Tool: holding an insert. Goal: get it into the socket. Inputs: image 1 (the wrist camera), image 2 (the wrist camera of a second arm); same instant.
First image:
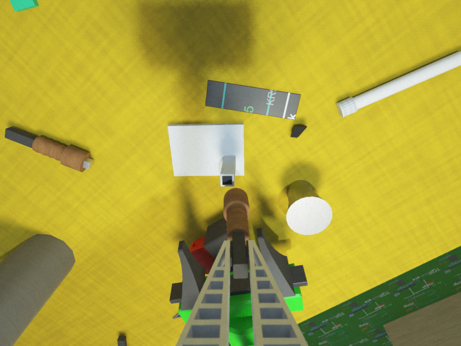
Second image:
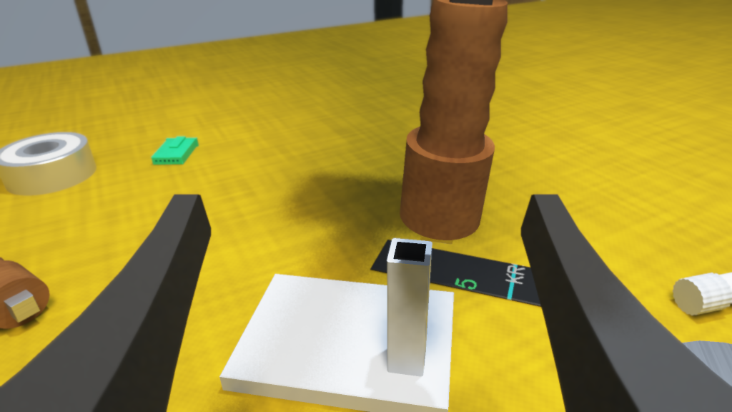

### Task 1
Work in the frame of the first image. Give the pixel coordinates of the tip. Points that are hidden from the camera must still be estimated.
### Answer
x=235, y=196

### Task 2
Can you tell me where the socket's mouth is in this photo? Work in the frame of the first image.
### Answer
x=227, y=180

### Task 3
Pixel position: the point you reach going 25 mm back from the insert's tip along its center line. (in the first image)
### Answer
x=236, y=214

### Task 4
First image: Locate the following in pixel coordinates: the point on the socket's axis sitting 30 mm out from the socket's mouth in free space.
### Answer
x=224, y=199

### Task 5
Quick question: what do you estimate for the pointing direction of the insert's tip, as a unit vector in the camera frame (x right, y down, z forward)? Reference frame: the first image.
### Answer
[-0.01, -0.42, 0.91]

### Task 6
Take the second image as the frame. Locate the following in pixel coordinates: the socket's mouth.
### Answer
x=410, y=251

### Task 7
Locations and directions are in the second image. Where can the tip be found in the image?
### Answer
x=437, y=233

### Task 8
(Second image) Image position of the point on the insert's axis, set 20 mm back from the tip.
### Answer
x=448, y=157

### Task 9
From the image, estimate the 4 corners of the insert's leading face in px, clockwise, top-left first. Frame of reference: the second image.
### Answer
x=422, y=223, x=453, y=227, x=452, y=244, x=420, y=240

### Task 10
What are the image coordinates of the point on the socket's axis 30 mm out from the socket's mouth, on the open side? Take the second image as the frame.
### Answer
x=413, y=146

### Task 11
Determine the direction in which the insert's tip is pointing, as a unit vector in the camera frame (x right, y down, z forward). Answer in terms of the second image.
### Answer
[-0.04, 0.85, 0.53]

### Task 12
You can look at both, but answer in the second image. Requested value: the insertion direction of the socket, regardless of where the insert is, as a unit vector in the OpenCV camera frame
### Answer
[0.02, 0.86, 0.51]

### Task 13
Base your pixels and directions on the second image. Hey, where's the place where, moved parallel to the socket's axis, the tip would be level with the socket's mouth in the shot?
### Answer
x=434, y=272

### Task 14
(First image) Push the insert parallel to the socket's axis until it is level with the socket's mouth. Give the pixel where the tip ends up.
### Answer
x=236, y=189

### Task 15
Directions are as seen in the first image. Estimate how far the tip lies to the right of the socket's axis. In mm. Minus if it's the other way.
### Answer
8

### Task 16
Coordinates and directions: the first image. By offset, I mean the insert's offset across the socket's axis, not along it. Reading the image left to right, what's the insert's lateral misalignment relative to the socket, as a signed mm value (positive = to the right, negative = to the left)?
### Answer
+8 mm

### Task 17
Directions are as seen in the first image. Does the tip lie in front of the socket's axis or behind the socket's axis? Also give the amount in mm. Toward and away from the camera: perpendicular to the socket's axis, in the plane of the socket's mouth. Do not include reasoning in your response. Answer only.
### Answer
7 mm behind

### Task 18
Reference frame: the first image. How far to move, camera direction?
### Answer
7 mm toward the camera.

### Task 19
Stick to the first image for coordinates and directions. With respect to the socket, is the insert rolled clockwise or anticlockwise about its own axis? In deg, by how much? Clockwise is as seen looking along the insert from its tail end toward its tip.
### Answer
0°

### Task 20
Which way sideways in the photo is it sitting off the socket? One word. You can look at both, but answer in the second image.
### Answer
right
